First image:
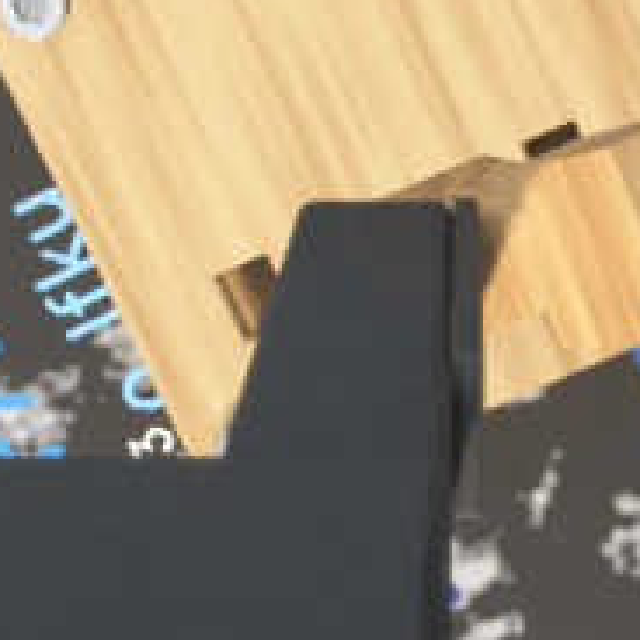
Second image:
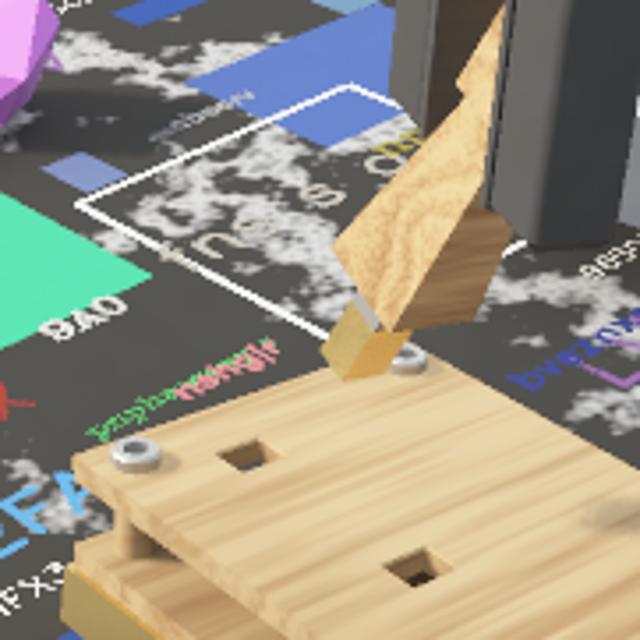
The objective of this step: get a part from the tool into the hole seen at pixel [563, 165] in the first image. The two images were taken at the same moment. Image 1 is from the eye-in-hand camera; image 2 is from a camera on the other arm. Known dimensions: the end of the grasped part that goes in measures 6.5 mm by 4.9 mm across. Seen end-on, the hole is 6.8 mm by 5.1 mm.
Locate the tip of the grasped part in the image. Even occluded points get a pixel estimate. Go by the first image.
(391, 268)
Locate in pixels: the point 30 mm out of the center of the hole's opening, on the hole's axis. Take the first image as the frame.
(581, 239)
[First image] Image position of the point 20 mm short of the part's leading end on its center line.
(476, 255)
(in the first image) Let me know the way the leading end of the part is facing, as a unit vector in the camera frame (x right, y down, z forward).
[-0.34, 0.09, 0.94]
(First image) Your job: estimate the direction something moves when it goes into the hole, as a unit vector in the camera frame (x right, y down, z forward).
[0.00, -0.20, 0.98]
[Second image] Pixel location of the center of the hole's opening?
(420, 566)
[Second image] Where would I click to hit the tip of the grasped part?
(351, 363)
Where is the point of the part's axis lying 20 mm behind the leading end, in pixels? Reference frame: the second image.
(432, 238)
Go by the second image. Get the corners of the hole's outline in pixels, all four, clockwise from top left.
(383, 565), (426, 546), (456, 566), (414, 586)
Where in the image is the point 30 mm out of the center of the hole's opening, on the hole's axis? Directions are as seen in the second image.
(449, 330)
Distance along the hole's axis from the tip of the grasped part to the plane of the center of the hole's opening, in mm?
18.8 mm
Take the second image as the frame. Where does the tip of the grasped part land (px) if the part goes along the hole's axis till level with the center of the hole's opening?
(338, 502)
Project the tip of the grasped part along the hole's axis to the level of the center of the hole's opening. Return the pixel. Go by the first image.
(397, 219)
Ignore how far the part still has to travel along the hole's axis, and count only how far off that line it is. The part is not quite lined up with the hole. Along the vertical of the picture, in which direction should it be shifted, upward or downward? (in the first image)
Upward
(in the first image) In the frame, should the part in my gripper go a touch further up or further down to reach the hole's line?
up
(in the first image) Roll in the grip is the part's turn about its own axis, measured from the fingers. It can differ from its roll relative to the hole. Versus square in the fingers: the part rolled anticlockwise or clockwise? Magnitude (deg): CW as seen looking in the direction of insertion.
23 degrees anticlockwise
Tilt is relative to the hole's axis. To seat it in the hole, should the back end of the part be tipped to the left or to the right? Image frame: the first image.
left
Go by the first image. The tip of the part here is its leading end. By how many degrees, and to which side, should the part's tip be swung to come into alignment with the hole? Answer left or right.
20 degrees, right
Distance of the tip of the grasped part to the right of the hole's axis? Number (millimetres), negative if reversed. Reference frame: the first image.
-15.1
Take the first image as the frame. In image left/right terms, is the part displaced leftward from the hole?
Yes
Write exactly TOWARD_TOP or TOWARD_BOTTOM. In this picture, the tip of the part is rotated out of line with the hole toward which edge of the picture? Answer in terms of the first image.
TOWARD_BOTTOM
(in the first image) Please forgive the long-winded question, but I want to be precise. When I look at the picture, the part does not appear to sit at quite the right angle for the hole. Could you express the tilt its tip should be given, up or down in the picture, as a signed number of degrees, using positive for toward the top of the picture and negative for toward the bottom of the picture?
+16°
